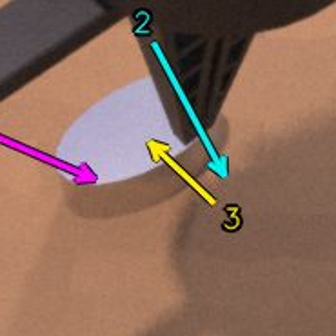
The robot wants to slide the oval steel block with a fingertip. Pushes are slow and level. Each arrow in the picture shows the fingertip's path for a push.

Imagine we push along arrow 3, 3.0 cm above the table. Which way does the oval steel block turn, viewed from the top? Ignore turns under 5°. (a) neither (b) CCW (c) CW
a
